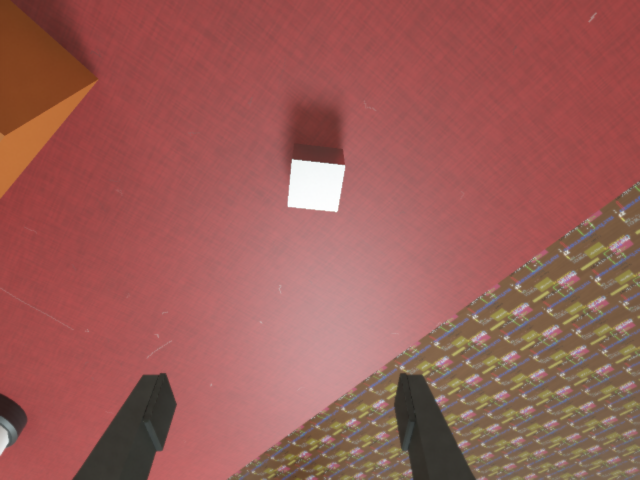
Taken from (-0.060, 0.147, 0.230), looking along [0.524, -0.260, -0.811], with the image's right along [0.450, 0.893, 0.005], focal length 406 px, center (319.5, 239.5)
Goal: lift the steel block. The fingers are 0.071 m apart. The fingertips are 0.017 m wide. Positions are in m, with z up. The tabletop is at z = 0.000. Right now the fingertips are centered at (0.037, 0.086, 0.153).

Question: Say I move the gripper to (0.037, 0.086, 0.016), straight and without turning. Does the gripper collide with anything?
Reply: No

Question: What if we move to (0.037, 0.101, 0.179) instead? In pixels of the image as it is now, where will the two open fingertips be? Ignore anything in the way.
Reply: (187, 464) and (466, 464)
